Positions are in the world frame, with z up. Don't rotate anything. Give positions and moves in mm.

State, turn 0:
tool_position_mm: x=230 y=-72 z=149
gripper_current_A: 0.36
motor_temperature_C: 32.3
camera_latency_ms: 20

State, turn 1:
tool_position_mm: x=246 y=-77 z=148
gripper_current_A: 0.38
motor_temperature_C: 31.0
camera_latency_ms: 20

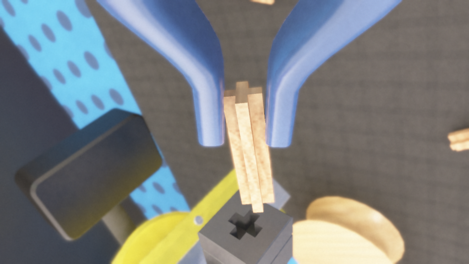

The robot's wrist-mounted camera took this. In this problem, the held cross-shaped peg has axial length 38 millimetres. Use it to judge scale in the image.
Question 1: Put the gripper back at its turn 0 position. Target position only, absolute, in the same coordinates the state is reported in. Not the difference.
x=230 y=-72 z=149

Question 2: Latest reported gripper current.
0.38 A

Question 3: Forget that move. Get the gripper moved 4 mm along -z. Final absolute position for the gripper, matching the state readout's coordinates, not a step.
x=246 y=-77 z=144
